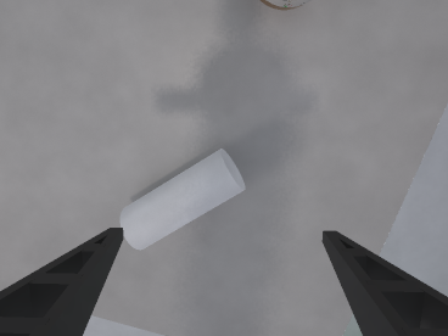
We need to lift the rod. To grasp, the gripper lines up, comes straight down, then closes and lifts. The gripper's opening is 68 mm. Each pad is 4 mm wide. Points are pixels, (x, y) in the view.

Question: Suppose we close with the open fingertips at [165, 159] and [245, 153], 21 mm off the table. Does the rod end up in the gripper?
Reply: No.
